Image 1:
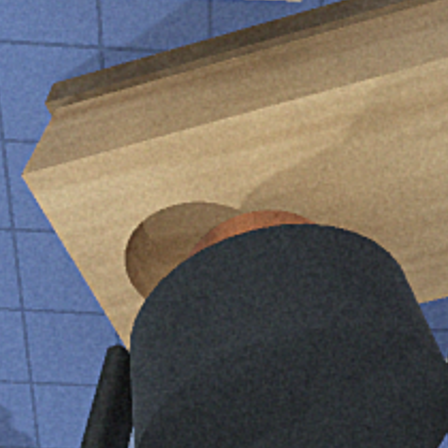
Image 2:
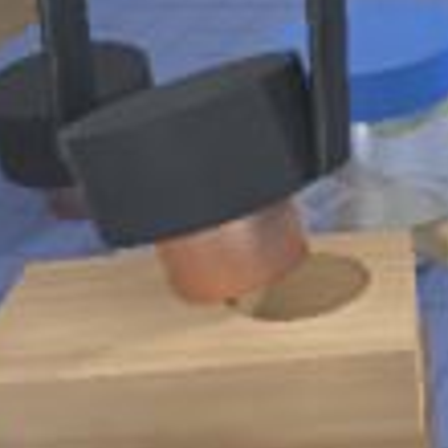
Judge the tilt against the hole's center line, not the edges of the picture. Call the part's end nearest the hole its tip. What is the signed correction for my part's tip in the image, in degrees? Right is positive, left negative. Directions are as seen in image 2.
-9°

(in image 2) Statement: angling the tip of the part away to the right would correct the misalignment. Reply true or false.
false

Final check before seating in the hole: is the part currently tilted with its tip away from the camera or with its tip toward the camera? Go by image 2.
It is tilted with its tip 8° toward the camera.

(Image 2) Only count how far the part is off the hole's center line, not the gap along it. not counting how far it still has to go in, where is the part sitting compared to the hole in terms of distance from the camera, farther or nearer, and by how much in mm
farther, 4 mm

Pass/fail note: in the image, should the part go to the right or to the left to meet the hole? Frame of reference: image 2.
To the right
